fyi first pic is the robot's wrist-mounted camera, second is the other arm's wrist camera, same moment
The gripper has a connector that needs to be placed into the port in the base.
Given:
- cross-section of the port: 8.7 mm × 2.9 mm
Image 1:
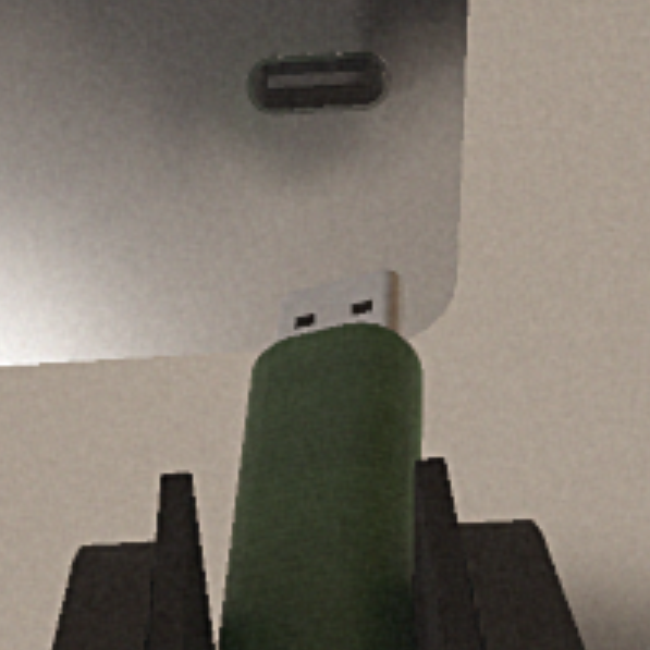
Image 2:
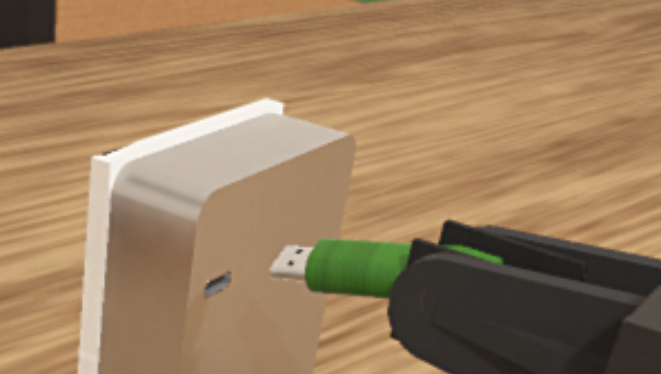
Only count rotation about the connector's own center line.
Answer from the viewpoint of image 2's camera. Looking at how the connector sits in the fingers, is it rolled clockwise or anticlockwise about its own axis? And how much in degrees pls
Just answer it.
Anticlockwise, 18°
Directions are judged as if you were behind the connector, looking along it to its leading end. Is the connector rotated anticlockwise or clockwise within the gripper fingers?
Anticlockwise
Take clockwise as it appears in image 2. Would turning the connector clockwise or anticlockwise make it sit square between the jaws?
Clockwise
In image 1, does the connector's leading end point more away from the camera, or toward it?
Away
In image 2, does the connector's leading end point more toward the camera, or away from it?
Away
